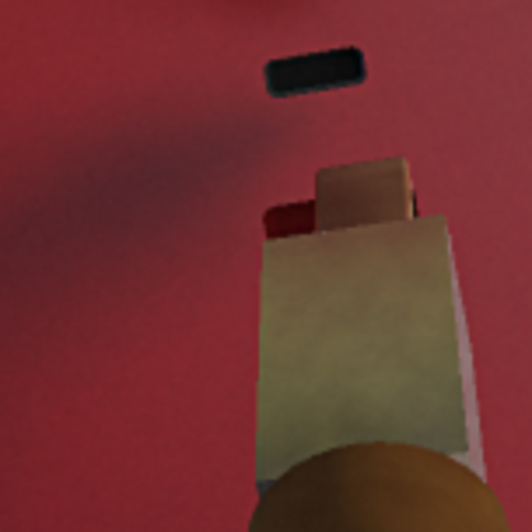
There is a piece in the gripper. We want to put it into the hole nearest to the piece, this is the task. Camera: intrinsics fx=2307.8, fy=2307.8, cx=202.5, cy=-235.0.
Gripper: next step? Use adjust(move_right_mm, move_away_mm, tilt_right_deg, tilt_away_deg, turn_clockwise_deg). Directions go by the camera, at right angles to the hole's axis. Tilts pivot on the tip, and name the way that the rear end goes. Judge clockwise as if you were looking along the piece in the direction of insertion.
adjust(-1.5, -0.3, 4, 3, 2)
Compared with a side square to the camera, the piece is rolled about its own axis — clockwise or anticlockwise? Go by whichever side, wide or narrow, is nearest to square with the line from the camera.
anticlockwise
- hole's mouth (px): [315, 72]
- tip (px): [362, 175]
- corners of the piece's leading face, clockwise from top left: [314, 168], [405, 154], [411, 182], [320, 196]
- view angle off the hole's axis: 32°
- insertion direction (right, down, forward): [-0.04, -0.40, 0.91]
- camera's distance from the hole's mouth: 13.0 cm
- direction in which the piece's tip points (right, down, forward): [0.04, -0.37, 0.93]
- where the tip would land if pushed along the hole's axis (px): [342, 72]
